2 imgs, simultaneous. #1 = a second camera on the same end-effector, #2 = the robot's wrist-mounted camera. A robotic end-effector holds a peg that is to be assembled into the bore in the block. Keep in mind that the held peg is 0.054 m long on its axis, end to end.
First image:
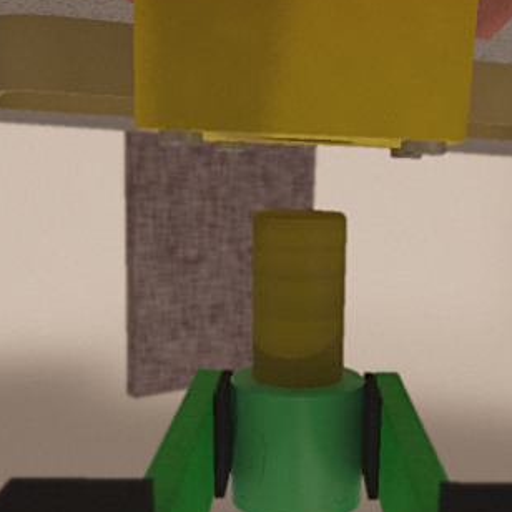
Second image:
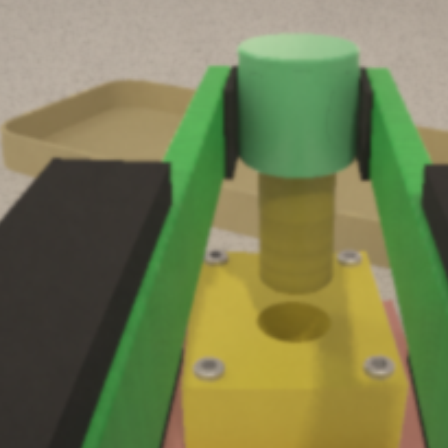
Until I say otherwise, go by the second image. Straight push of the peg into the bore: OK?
Yes. It's lined up and straight, so push it straight in.
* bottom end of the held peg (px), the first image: [299, 211]
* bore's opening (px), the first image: [302, 140]
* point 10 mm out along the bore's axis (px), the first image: [300, 199]
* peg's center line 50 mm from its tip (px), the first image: [296, 476]
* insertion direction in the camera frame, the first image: [0.04, -0.97, -0.25]
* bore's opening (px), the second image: [294, 321]
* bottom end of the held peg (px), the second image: [296, 277]
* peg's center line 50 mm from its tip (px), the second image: [298, 66]
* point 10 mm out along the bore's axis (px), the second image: [295, 286]
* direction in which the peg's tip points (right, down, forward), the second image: [-0.01, 0.97, 0.25]
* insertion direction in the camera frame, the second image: [-0.04, 0.97, 0.25]
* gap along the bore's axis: 12.1 mm
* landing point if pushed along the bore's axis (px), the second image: [294, 320]
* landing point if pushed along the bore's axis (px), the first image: [302, 140]
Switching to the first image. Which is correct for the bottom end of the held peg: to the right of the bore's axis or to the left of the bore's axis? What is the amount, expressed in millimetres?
0.0 mm
